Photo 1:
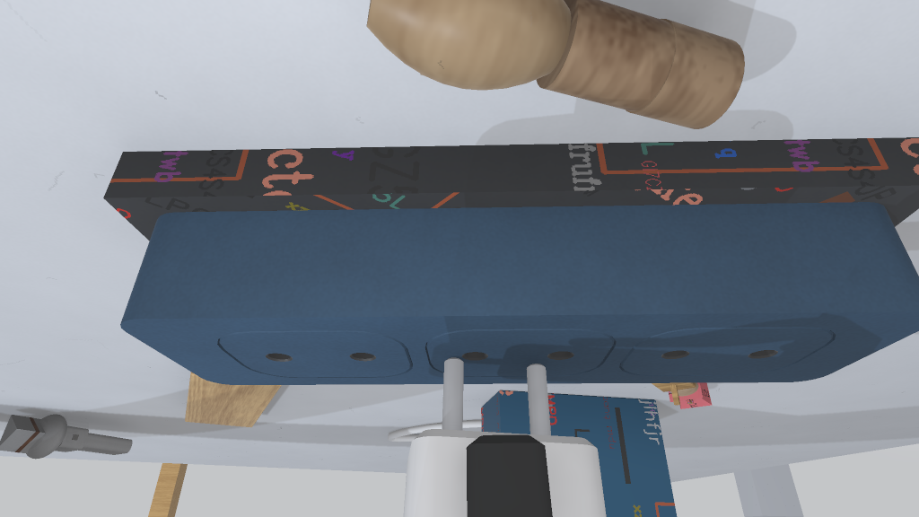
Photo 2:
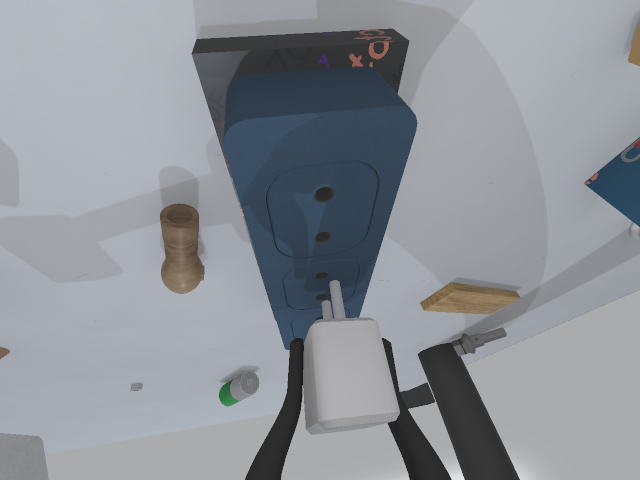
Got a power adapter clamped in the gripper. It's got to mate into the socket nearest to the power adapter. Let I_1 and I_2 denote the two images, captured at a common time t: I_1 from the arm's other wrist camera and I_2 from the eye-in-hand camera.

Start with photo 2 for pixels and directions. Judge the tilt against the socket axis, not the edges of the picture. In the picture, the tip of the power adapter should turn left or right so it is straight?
left

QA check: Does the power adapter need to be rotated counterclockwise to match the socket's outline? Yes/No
Yes

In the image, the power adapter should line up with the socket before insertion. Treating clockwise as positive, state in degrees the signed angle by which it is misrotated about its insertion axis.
+9°

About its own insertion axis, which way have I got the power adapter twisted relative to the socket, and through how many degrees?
Clockwise, through 9 degrees.

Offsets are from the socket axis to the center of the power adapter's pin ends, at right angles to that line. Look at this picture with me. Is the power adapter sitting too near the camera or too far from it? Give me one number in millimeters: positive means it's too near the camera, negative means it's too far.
-5 mm

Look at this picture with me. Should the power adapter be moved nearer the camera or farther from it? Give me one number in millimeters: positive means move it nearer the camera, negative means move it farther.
+5 mm

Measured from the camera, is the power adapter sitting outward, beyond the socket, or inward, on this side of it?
Outward

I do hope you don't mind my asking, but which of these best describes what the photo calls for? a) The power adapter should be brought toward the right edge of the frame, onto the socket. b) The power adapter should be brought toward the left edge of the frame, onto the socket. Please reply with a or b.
b

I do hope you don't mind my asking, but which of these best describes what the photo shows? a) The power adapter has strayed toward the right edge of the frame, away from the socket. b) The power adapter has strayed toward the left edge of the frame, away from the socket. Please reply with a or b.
a

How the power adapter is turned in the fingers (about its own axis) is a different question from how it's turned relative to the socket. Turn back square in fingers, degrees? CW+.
-10°

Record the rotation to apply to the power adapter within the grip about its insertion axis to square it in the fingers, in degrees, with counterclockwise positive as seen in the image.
+10°
